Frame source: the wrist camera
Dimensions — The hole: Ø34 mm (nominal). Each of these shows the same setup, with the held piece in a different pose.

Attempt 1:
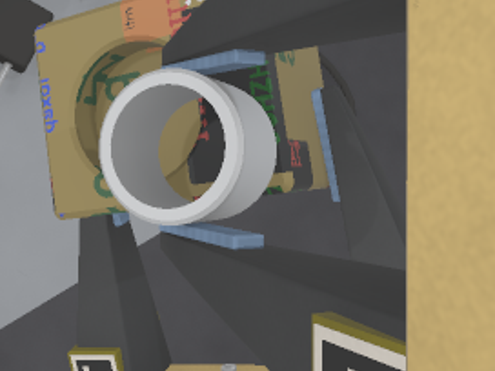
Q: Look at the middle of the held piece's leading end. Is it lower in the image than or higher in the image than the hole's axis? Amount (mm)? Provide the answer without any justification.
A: Lower, 6.9 mm

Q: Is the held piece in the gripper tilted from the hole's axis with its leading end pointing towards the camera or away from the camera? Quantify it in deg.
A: Away, 1°

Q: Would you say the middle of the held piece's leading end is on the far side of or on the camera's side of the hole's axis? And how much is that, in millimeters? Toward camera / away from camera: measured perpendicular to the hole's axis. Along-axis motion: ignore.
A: Camera's side, 20.3 mm

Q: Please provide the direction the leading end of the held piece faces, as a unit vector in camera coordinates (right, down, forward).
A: [0.51, 0.05, 0.86]

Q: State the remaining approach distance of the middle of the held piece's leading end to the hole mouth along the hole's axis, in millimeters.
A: 1.7 mm

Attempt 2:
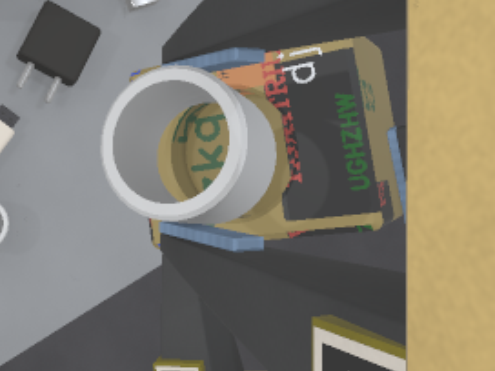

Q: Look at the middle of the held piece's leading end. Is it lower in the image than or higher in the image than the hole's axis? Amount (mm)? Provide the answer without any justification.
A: Lower, 0.4 mm

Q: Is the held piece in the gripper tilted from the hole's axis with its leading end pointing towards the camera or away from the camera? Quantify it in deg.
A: Away, 3°

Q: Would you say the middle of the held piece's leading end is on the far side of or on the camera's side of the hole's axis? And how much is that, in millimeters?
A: Camera's side, 6.4 mm

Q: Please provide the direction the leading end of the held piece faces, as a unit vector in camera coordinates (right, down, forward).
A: [0.47, 0.14, 0.87]

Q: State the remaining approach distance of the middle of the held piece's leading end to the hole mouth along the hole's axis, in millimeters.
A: 29.7 mm

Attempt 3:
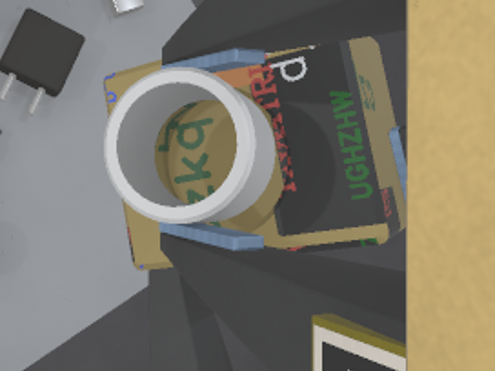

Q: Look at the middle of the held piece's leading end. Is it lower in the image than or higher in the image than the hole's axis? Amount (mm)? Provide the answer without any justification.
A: Higher, 2.1 mm

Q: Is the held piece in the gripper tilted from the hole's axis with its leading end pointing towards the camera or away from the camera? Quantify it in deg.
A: Away, 8°

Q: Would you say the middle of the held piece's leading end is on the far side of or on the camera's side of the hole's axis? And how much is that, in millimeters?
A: Camera's side, 2.3 mm

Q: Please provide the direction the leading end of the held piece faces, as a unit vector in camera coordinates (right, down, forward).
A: [0.41, 0.10, 0.91]

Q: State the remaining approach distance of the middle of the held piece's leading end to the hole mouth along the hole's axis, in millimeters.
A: 10.2 mm

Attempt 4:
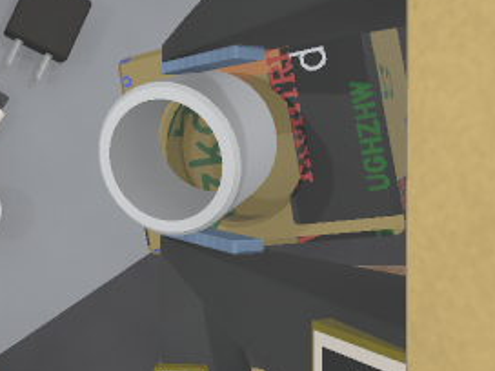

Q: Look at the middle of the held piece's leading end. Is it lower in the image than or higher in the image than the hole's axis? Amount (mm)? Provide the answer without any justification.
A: Higher, 3.2 mm

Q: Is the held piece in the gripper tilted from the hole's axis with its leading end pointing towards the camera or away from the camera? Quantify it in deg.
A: Towards, 1°

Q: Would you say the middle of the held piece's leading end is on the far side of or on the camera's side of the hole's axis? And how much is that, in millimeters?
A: Camera's side, 0.6 mm

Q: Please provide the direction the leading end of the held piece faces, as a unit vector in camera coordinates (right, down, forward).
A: [0.52, -0.19, 0.83]

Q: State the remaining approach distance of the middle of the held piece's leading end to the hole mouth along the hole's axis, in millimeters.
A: 13.0 mm

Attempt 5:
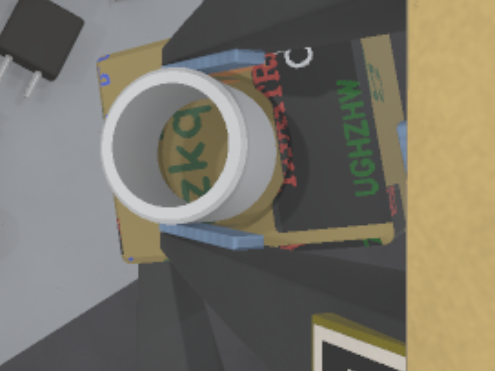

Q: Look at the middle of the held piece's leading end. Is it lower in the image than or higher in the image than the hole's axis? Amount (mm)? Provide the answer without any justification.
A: 0.0 mm

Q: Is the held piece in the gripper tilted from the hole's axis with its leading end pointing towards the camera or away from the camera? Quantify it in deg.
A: Away, 3°

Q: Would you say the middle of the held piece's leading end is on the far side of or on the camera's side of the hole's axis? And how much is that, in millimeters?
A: Camera's side, 0.1 mm

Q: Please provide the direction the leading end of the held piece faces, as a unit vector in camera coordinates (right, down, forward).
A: [0.48, 0.08, 0.87]

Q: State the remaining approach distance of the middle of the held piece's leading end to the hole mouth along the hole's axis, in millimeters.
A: 1.4 mm

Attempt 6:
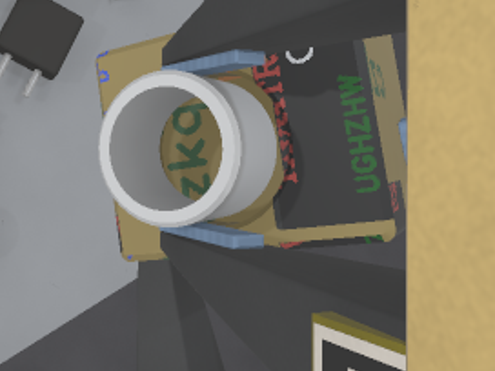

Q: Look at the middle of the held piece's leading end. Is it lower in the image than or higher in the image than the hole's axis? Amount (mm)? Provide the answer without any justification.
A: 0.0 mm

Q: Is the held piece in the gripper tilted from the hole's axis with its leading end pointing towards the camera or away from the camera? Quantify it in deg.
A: 0°

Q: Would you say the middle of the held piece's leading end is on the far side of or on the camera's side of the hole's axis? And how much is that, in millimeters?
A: 0.0 mm

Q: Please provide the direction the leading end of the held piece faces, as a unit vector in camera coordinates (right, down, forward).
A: [0.53, 0.01, 0.85]

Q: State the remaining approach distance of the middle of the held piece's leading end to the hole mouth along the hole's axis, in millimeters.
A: 0.5 mm
